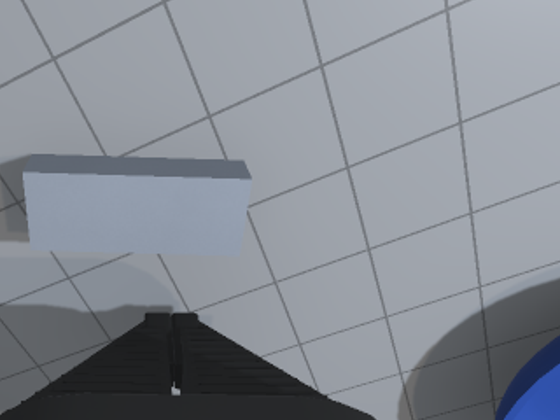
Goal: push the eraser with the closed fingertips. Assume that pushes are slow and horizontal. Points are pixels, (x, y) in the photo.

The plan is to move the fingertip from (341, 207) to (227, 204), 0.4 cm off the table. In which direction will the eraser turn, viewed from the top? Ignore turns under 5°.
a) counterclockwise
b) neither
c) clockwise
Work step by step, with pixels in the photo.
In the photo, it goes mostly left.
The center of mass is at (136, 205).
The push's line passes through the center of mass.
Pushing left, through the center of mass, slides it with almost no turn.
Answer: b
